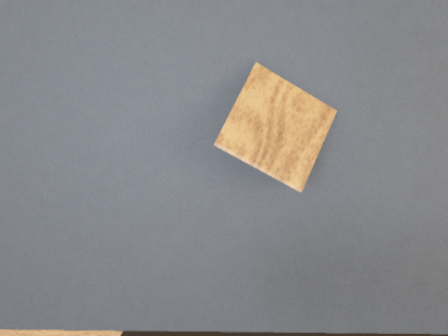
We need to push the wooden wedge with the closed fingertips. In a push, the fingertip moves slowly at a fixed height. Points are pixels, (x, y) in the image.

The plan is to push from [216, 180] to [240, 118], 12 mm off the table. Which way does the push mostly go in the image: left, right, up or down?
up

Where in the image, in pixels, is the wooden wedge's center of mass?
[271, 137]

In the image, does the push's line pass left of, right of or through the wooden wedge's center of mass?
Left of it

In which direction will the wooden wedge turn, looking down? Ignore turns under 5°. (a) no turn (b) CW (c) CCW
b
